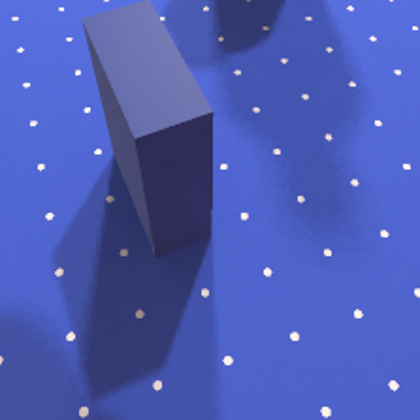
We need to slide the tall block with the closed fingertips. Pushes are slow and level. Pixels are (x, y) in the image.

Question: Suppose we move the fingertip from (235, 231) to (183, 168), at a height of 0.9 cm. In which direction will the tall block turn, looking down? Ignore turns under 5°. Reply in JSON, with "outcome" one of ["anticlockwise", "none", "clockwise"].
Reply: {"outcome": "none"}
